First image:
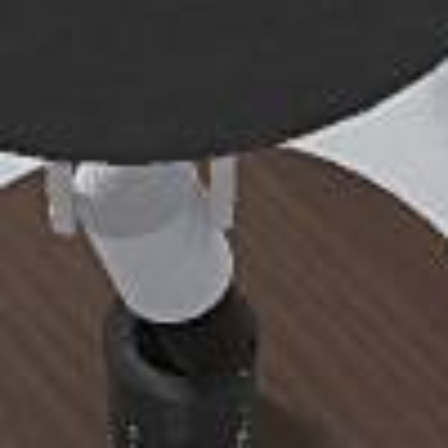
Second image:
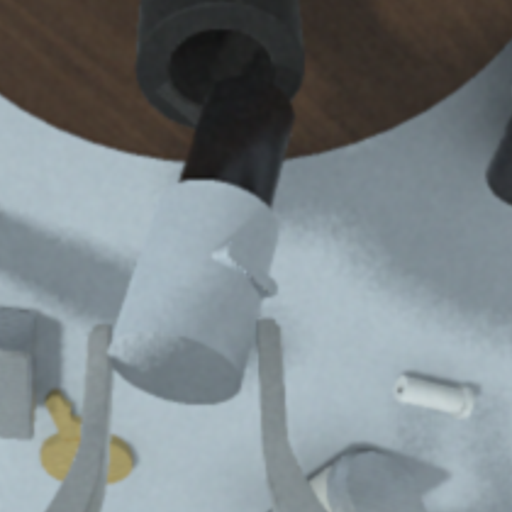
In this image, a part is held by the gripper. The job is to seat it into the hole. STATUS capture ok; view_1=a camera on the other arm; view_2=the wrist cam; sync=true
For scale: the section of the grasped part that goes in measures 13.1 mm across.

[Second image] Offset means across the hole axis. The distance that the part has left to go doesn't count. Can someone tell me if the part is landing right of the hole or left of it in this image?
It's landing right of it.
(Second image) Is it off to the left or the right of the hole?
right
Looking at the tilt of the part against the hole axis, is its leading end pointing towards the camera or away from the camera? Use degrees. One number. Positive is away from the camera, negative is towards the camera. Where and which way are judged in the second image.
-5
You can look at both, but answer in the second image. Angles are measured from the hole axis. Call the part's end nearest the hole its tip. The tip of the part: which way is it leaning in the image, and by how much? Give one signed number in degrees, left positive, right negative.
-14°
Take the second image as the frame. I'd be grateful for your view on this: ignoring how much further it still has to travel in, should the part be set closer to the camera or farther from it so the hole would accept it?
closer
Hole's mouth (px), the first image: [180, 333]
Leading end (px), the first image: [208, 338]
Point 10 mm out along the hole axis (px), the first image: [180, 296]
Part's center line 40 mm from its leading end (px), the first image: [140, 201]
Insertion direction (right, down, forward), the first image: [0.02, 0.57, 0.82]
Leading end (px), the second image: [250, 106]
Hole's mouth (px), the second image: [220, 71]
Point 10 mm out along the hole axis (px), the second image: [221, 118]
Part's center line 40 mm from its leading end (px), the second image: [182, 340]
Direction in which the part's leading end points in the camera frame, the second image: [0.21, -0.75, 0.62]
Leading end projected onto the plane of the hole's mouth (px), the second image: [249, 89]
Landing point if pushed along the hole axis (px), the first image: [208, 352]
